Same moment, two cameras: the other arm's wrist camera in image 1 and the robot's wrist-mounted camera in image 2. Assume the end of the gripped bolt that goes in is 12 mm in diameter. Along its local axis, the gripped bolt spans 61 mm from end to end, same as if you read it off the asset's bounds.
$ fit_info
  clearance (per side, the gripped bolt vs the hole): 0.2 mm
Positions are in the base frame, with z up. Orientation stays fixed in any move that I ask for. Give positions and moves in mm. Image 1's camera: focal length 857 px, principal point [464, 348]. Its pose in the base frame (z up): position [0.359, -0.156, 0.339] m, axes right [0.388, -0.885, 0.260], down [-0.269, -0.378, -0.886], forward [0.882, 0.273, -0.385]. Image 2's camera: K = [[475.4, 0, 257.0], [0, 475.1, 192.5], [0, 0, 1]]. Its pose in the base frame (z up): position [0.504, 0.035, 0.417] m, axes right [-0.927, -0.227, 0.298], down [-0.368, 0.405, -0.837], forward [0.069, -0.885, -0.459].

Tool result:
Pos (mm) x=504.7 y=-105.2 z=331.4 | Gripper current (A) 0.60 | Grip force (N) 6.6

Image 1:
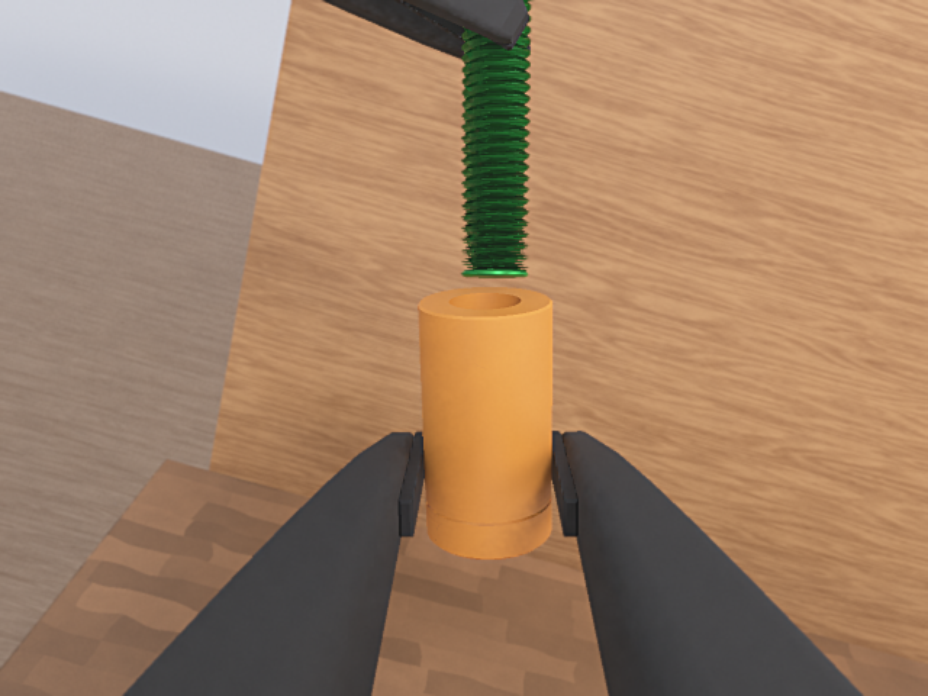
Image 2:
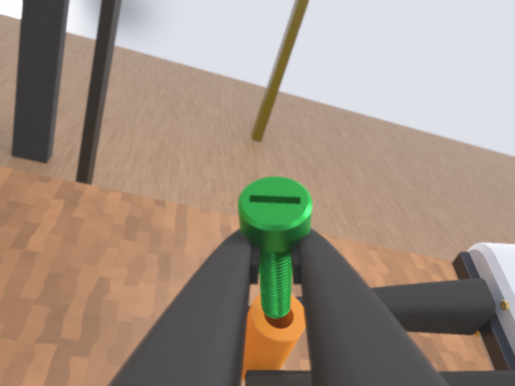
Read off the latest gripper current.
0.60 A
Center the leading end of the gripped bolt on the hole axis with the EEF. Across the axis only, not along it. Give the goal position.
x=502.2 y=-104.4 z=331.1
